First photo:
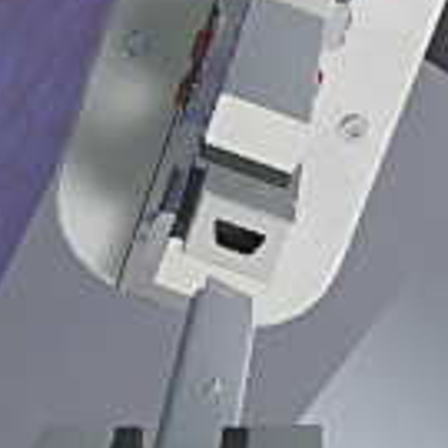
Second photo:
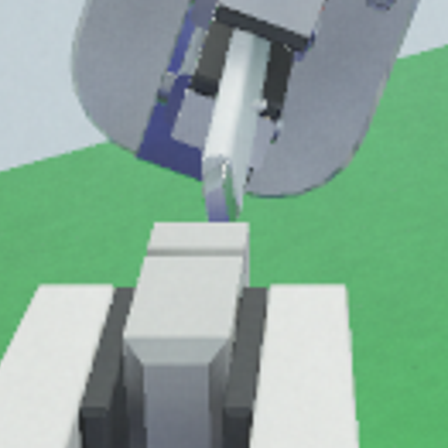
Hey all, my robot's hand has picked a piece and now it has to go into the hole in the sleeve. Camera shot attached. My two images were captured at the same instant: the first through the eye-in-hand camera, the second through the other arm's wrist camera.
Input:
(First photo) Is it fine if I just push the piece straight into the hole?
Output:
No. Turn the piece 8.4 degrees counterclockwise, as seen from its rear end. Then slide it straight in.
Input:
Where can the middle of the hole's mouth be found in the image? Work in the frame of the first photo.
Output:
(236, 238)
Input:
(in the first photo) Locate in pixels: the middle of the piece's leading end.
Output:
(226, 293)
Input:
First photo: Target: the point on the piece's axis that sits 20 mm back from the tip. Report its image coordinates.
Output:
(210, 369)
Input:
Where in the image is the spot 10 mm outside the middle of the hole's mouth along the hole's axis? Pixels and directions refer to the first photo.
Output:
(230, 270)
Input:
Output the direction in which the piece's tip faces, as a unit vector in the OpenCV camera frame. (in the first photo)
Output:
[0.02, -0.41, 0.91]
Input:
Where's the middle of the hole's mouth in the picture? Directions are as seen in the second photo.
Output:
(204, 280)
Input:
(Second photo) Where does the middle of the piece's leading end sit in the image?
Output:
(216, 208)
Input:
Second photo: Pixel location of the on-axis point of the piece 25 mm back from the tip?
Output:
(235, 119)
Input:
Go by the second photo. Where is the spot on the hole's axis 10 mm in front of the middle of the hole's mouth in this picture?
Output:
(213, 235)
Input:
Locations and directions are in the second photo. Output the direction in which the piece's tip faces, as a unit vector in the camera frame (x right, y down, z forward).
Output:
[0.00, 0.39, -0.92]
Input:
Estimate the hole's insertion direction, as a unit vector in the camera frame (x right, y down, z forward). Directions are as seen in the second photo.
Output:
[0.00, 0.39, -0.92]
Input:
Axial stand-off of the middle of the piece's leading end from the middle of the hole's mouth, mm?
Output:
16.1 mm
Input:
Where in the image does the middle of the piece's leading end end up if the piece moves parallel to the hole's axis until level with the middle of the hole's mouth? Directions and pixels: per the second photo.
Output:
(202, 278)
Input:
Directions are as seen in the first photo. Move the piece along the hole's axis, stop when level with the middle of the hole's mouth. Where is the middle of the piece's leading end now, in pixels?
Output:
(237, 240)
